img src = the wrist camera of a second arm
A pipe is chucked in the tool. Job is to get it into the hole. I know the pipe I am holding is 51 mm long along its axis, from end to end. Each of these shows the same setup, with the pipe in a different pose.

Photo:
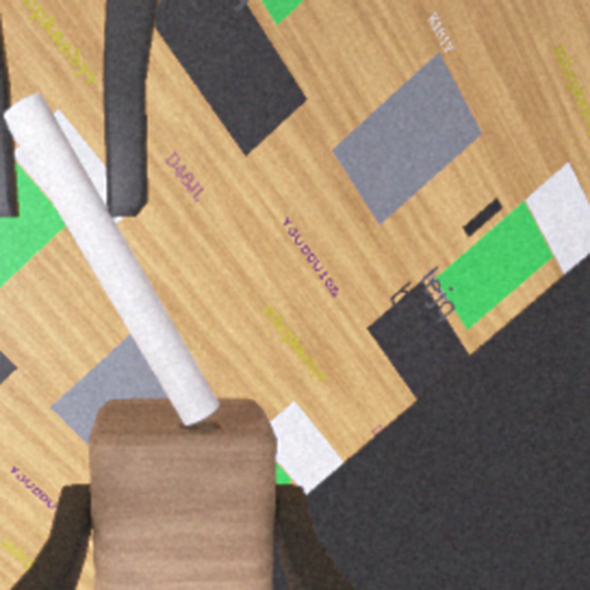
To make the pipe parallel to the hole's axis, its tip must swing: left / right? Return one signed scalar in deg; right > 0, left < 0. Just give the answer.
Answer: -30

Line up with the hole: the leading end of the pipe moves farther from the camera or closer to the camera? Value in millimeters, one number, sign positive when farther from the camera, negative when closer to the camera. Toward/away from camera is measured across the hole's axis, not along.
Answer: 3.9

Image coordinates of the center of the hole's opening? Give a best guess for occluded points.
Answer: [200, 425]

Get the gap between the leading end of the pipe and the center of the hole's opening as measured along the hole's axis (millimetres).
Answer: 2.8 mm

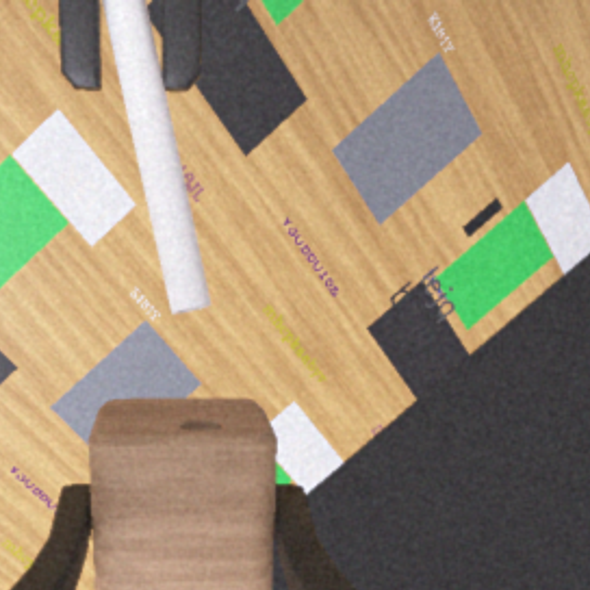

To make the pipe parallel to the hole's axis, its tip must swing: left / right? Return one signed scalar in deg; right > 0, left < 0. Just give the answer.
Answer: -13

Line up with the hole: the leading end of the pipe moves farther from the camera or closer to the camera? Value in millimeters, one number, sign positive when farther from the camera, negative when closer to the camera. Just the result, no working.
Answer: -1.5

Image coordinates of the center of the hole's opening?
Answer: [200, 425]

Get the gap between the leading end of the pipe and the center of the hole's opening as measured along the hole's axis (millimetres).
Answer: 18.6 mm

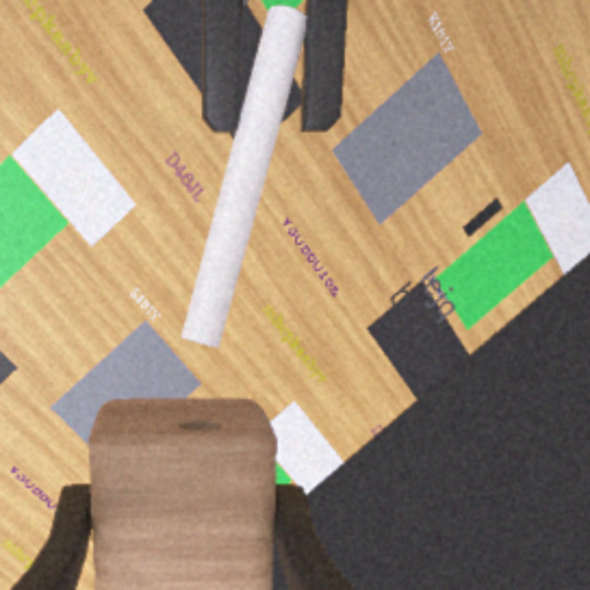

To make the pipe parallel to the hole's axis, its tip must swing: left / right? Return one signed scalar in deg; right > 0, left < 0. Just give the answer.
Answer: 15

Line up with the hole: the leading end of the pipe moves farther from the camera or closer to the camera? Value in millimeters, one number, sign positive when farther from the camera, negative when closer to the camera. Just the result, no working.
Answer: -5.1

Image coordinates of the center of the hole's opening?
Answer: [200, 425]

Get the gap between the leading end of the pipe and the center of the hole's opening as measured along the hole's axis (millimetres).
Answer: 12.8 mm

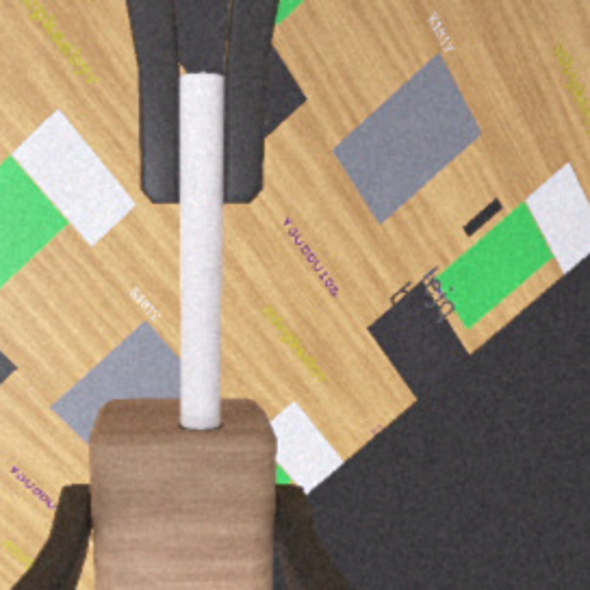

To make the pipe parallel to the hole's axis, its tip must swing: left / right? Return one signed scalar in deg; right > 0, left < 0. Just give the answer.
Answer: 0

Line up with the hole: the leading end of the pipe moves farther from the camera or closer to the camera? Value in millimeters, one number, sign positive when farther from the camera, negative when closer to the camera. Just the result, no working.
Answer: 0.0

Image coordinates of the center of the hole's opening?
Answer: [200, 425]

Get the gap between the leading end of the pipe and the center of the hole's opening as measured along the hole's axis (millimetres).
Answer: 0.1 mm

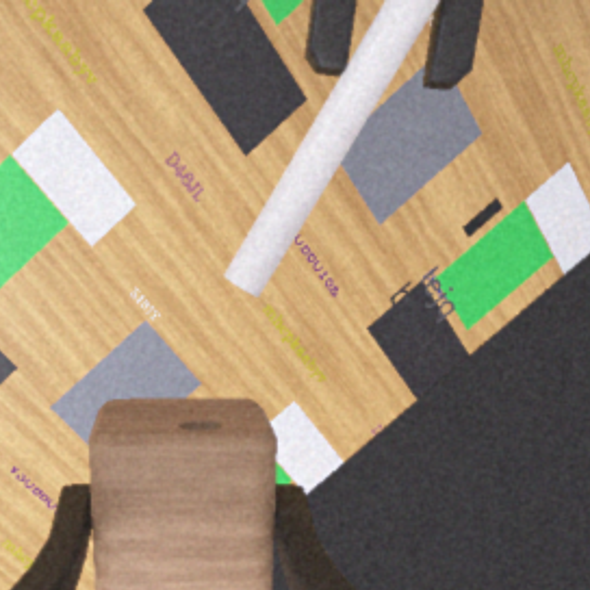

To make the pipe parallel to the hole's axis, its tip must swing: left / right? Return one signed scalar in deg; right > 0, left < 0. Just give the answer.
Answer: 31

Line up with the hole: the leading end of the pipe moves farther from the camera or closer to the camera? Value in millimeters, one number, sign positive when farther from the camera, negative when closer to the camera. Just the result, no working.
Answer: -1.5

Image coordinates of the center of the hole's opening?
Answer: [200, 425]

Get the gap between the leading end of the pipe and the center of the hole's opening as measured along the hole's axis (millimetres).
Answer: 22.2 mm

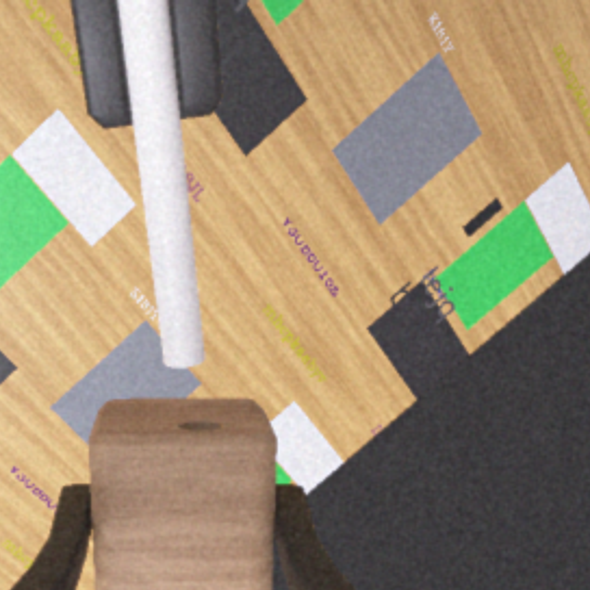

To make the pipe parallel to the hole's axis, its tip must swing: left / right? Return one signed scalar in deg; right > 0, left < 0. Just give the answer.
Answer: -6

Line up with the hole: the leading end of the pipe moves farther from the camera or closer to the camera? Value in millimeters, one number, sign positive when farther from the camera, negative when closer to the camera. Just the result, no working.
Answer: 3.1

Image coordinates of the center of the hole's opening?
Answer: [200, 425]

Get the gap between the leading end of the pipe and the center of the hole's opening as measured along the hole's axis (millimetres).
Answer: 11.2 mm
